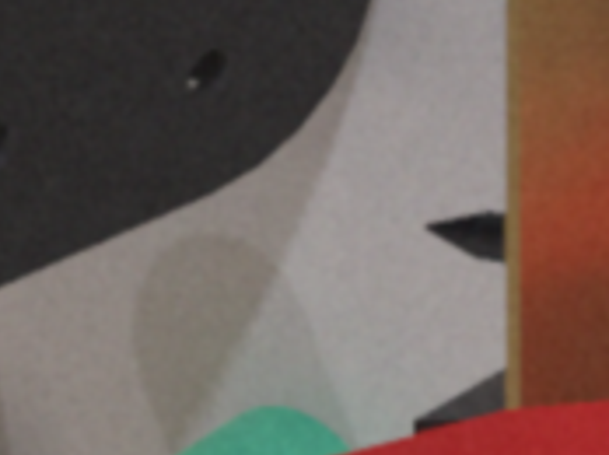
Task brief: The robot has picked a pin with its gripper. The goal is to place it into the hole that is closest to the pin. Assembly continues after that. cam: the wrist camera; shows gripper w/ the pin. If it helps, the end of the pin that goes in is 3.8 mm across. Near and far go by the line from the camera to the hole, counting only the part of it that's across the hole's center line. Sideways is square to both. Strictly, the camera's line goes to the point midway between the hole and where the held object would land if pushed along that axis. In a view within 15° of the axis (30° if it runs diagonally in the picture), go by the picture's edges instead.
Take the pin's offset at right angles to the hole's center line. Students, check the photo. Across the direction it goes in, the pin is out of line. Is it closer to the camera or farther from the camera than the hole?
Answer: Closer

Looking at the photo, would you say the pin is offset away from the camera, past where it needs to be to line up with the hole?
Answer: No

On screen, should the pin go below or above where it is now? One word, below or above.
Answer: above

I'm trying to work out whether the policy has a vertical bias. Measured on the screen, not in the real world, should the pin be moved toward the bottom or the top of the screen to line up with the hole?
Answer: Top

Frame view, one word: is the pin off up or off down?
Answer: down

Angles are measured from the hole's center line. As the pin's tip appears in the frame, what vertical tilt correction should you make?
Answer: Tip tilted up
